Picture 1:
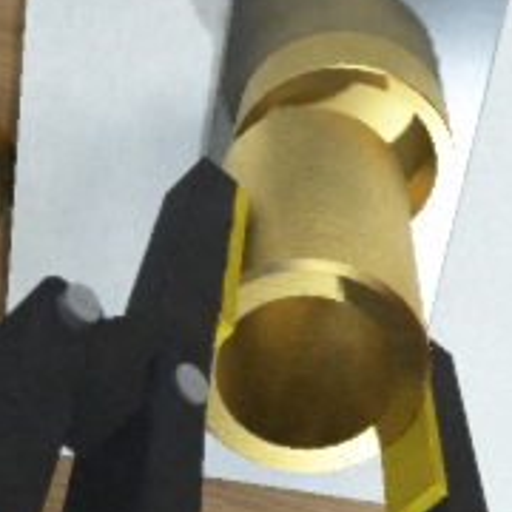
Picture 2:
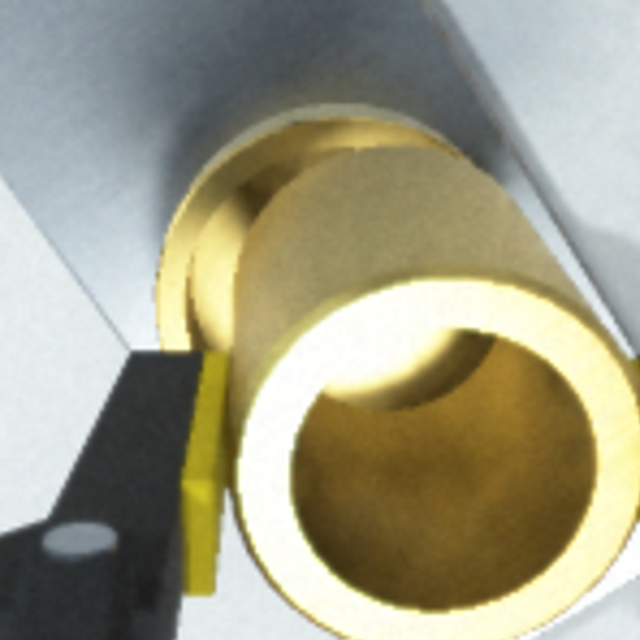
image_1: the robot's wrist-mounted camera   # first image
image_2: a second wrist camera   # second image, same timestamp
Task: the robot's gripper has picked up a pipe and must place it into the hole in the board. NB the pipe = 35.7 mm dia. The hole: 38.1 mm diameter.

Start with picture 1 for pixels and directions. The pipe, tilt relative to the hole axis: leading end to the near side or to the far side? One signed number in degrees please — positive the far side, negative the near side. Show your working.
If it were straight, the pipe would be seen about 35° from end-on
It's seen about 31° from end-on
Its tail end leans 35 - 31 = 4° to the near side, so its leading end points to the far side
Answer: 4
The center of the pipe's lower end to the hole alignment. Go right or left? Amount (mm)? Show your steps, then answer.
Leading end at (311, 194), hole at (342, 167)
Gap along the axis ≈ 10.9 mm
Pushed straight in, it lands at (313, 161)
Its miss has a component of 29.0 px left
Scale that way ≈ 5.03 px/mm
Offset = 29.0 / 5.03 = 5.8 mm
Answer: 5.8 mm right
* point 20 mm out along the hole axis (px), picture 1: (341, 230)
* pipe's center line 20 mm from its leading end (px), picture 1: (309, 257)
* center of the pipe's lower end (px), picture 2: (390, 303)
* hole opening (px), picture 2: (343, 308)
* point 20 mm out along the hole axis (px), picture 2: (348, 351)
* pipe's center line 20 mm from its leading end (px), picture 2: (408, 363)
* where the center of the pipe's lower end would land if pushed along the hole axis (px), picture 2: (385, 283)
